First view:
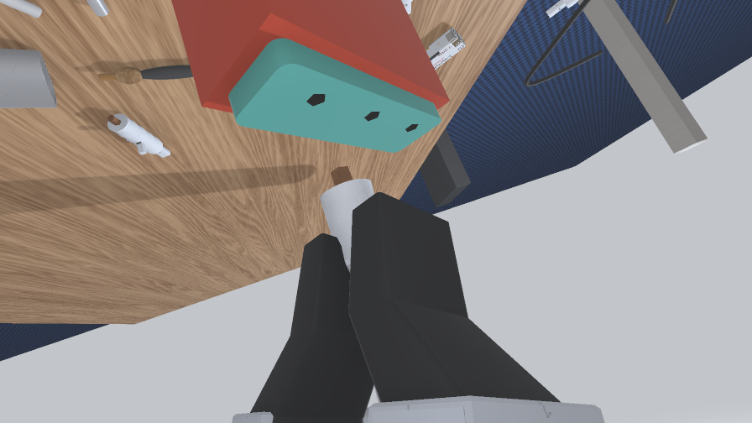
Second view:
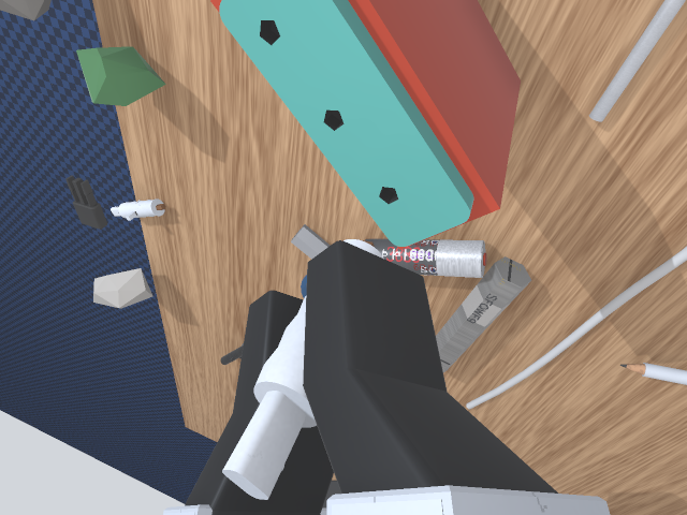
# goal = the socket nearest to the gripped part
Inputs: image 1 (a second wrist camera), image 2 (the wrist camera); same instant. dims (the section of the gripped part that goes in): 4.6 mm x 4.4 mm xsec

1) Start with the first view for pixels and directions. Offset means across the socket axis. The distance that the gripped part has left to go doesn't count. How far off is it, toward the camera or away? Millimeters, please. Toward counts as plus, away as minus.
+1 mm
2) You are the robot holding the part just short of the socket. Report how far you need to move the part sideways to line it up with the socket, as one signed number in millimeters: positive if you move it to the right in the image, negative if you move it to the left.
+1 mm
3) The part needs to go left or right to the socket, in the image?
Right
